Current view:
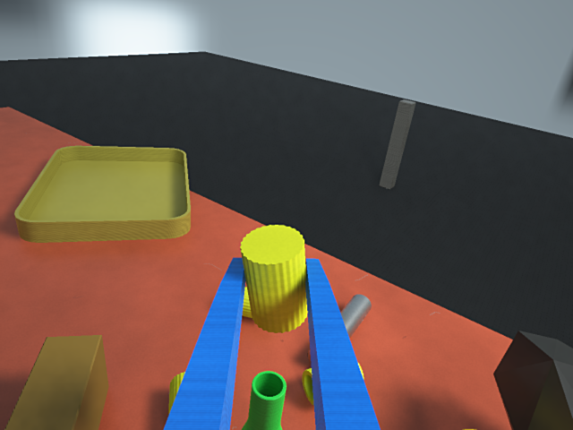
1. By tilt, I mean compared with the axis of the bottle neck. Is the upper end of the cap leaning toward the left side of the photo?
Yes

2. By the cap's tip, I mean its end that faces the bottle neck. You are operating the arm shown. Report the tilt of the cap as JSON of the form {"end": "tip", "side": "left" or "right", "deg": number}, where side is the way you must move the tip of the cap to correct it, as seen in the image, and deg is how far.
{"end": "tip", "side": "left", "deg": 10}

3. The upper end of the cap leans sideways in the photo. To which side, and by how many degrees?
Left, 10°

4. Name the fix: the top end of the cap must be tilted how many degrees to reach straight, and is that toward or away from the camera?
7 degrees away from the camera

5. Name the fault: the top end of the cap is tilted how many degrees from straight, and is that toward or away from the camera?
7 degrees toward the camera

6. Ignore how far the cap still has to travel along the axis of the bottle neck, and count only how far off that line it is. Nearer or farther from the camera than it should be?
farther

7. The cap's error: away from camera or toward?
Away from the camera.

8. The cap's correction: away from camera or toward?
Toward the camera.
